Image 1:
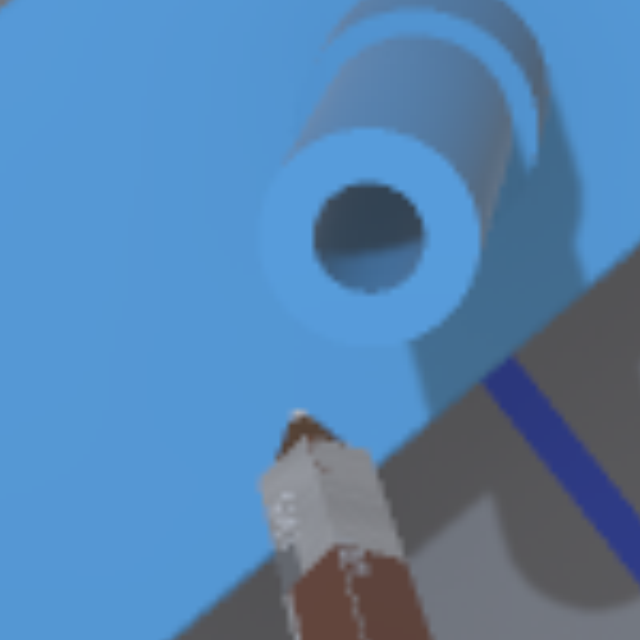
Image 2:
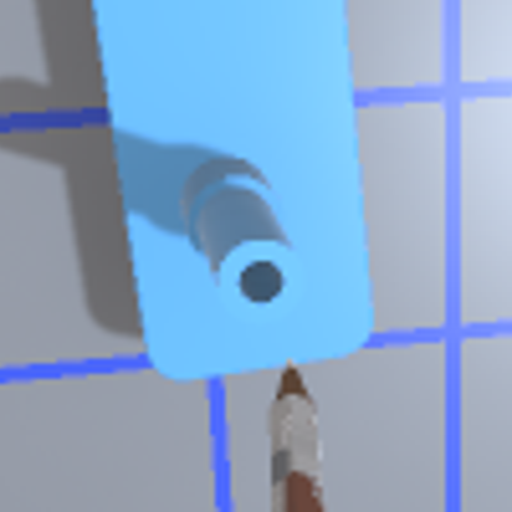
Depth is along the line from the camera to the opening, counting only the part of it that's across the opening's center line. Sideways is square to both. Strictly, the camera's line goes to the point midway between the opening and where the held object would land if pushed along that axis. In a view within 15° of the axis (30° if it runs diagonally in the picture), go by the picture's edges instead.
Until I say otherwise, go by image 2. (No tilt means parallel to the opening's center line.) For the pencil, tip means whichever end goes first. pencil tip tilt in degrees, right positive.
9
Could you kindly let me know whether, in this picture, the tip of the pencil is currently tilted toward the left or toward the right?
The tip is tilted toward the right.
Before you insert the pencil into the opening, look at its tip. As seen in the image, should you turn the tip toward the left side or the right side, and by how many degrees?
The left side, 9 degrees
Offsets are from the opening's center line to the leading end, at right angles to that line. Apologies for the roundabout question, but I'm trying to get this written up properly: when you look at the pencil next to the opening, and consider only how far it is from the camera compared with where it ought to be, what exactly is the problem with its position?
It's too close to the camera
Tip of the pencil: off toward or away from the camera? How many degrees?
Toward, 5°
